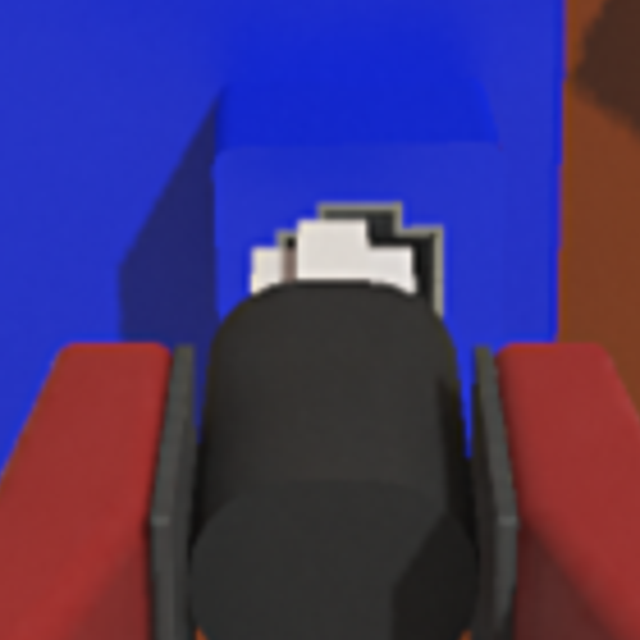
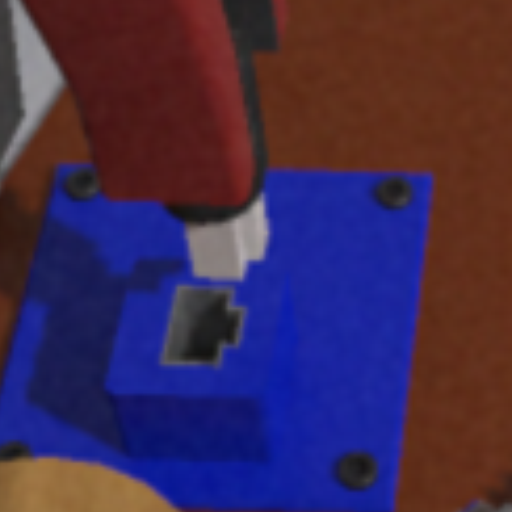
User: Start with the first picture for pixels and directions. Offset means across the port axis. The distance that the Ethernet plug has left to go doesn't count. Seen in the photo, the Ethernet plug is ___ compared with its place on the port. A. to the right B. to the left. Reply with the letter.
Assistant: B
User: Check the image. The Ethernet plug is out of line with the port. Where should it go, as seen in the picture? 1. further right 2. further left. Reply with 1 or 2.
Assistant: 1
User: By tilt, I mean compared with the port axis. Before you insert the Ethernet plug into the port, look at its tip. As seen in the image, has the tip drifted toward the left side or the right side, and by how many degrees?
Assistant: The right side, 2 degrees
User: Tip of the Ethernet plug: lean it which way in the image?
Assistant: Left
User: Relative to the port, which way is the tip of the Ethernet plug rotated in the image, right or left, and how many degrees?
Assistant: Right, 2 degrees
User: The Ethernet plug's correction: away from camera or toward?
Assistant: Away from the camera.
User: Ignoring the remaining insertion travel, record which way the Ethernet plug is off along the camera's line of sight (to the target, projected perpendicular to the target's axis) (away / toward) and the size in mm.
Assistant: Toward, 5.7 mm
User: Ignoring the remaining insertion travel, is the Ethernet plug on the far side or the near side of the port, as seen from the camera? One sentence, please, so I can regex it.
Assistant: It is on the near side.
